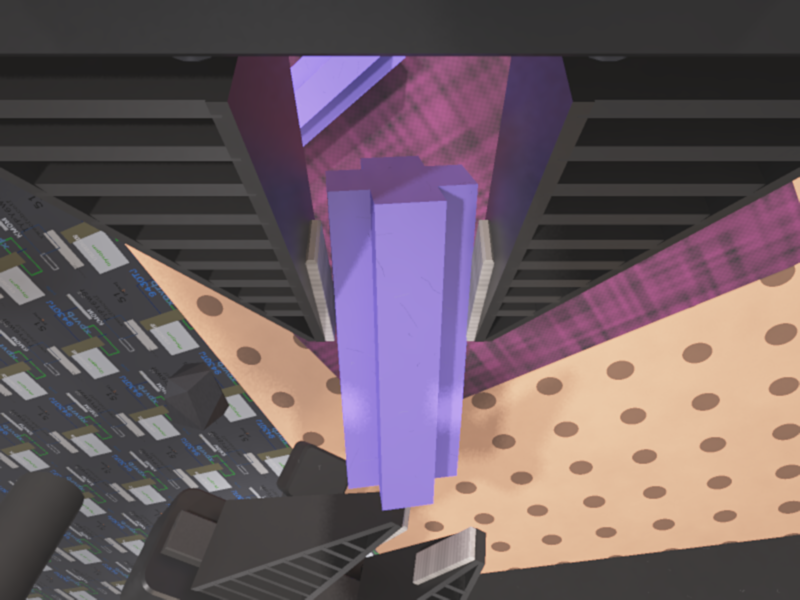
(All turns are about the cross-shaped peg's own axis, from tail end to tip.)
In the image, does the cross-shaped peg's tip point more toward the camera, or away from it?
away

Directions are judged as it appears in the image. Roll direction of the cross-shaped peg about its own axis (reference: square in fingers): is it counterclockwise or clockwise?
counterclockwise

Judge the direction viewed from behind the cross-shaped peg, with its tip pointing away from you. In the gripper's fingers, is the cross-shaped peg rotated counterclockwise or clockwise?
counterclockwise

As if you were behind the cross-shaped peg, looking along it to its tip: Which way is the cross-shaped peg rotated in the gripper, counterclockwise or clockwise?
counterclockwise

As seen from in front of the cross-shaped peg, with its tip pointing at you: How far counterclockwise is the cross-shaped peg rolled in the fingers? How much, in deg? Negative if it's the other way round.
-8
